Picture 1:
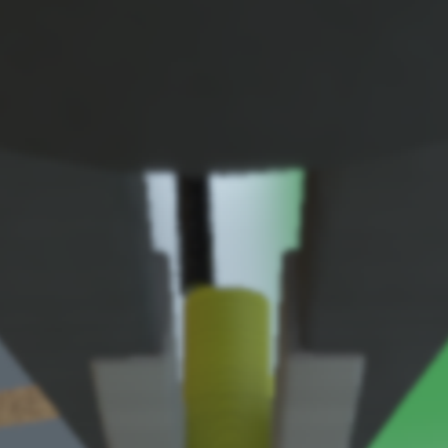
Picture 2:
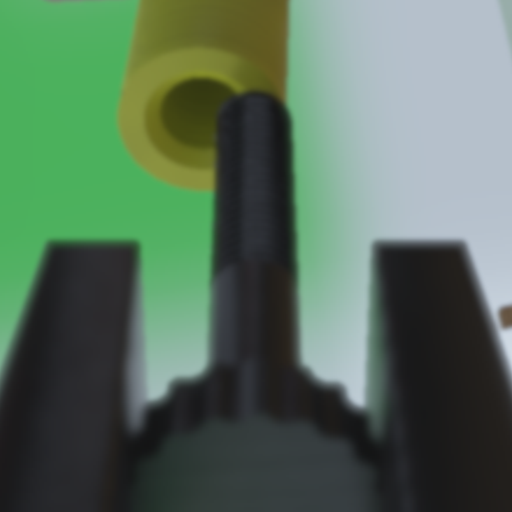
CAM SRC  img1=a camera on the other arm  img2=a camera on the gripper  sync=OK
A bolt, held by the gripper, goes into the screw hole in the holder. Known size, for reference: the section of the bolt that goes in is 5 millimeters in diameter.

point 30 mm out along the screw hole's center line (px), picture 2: (164, 452)
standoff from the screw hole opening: 1.4 mm

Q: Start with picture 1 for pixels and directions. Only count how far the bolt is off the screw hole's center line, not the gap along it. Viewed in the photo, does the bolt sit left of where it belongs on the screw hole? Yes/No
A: Yes

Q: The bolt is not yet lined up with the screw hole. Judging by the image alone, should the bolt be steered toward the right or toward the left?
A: Toward the right
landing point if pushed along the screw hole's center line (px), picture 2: (255, 110)
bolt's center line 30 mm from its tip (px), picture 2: (254, 444)

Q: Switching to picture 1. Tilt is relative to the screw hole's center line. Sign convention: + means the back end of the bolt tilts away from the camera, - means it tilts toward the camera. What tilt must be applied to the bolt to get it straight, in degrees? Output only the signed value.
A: +2

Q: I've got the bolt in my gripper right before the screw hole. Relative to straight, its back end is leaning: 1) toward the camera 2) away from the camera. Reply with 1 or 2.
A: 1
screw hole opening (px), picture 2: (202, 121)

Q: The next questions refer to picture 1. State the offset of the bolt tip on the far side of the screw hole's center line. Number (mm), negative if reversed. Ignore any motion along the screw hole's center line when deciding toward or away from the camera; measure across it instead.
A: -0.6

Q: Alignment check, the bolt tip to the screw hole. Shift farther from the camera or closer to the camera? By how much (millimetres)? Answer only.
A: farther, 0.6 mm

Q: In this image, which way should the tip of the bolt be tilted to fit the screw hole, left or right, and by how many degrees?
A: Left, 2 degrees
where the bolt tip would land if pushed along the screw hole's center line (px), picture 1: (197, 303)
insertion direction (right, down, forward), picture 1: [0.01, 0.96, -0.27]
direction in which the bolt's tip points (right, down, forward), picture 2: [0.00, -0.52, 0.85]
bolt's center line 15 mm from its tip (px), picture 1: (192, 183)
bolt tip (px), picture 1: (197, 293)
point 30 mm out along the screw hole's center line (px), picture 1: (223, 93)
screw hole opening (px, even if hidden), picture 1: (226, 305)
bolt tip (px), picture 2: (254, 121)
